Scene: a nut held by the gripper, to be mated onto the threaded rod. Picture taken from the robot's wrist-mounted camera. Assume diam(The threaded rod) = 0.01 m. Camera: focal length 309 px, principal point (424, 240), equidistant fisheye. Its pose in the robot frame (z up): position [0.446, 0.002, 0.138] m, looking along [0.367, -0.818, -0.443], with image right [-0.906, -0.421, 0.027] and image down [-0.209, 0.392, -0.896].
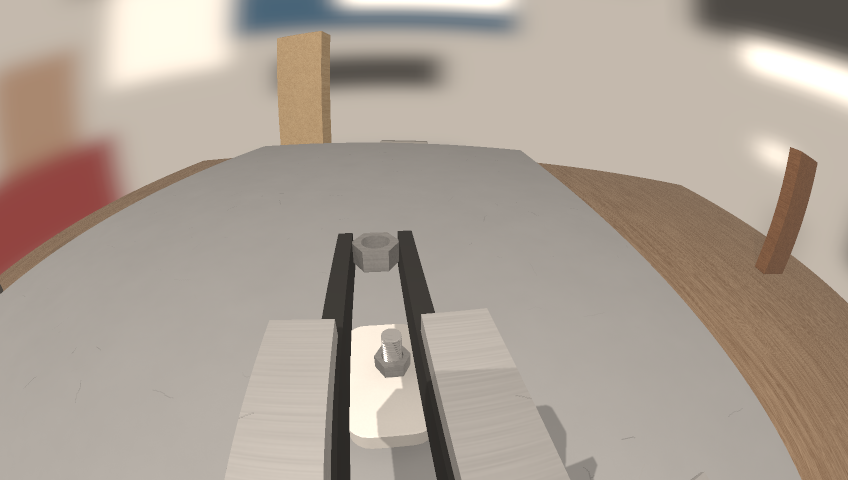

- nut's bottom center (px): (376, 261)
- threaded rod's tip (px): (391, 334)
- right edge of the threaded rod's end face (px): (401, 334)
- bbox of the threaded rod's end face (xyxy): [381, 327, 401, 341]
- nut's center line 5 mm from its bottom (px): (375, 249)
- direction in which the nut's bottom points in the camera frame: [-0.03, 0.90, 0.44]
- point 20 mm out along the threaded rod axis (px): (389, 301)
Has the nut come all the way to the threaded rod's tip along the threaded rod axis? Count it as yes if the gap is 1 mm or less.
no
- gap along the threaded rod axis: 4.23 cm
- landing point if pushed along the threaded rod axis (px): (381, 339)
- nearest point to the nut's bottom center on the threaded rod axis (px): (387, 256)
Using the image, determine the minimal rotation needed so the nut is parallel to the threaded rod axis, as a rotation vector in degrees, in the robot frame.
[0, 0, 0]
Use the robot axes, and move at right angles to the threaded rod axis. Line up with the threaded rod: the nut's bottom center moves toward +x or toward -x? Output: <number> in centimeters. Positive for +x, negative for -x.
-0.21
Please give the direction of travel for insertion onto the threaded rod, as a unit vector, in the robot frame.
[0.00, 0.00, -1.00]
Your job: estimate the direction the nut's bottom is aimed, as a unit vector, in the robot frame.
[0.00, 0.00, -1.00]
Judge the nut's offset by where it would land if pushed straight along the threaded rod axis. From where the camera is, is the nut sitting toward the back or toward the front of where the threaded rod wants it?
front
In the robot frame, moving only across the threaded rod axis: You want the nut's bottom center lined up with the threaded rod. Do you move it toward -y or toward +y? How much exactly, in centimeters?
-y, 0.51 cm
